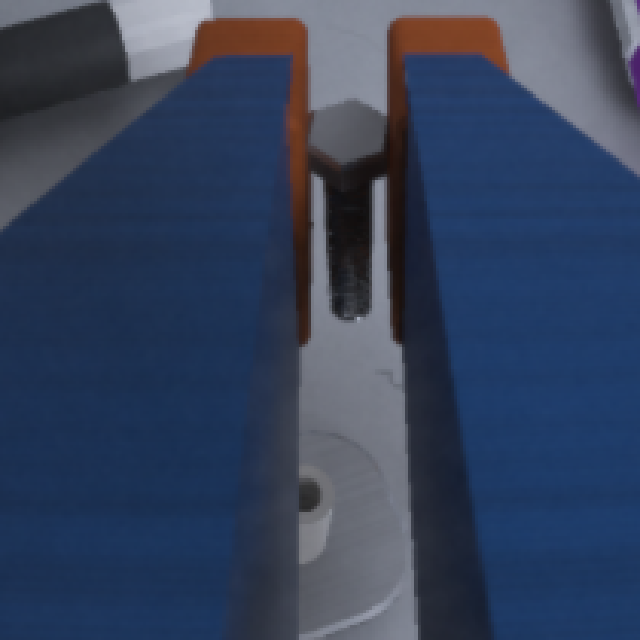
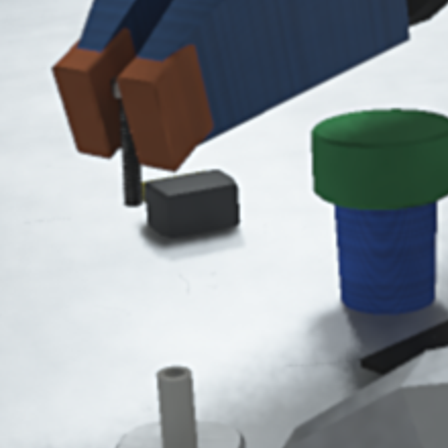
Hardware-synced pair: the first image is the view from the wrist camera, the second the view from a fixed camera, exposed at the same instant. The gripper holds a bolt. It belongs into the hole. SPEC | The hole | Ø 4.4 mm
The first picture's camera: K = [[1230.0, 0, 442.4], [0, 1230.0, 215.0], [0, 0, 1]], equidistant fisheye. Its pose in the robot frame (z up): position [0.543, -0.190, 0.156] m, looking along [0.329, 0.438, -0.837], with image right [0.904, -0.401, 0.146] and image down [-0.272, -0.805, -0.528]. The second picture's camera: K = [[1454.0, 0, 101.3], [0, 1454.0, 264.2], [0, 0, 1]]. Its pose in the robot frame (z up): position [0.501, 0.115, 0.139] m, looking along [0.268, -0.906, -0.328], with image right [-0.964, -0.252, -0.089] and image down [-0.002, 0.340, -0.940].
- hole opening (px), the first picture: (302, 494)
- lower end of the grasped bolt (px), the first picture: (350, 304)
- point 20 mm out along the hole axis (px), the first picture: (311, 430)
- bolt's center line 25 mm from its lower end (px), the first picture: (348, 132)
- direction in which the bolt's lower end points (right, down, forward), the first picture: [-0.06, 0.57, 0.82]
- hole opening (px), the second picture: (174, 373)
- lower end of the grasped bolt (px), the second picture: (133, 204)
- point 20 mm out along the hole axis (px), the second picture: (166, 280)
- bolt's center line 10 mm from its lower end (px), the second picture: (131, 155)
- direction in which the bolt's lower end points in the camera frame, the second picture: [0.04, 0.91, 0.41]
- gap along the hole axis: 37.2 mm
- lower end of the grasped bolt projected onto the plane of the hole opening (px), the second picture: (148, 380)
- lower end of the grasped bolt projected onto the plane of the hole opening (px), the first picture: (325, 451)
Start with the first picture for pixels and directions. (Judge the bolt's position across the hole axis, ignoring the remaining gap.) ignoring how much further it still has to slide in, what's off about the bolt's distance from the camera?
it's too far
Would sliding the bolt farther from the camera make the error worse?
Yes
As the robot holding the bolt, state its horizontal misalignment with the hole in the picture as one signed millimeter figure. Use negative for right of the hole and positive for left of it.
-1.8 mm
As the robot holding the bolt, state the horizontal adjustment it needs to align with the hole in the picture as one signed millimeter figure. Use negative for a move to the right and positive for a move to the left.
+1.8 mm
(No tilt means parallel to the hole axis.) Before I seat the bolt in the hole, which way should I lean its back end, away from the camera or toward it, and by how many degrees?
Toward the camera, by 1.9 degrees.
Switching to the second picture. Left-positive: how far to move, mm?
-5.3 mm
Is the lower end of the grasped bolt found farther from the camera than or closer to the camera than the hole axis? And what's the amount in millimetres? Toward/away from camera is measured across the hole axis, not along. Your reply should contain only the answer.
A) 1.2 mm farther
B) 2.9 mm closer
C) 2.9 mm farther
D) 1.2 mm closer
B
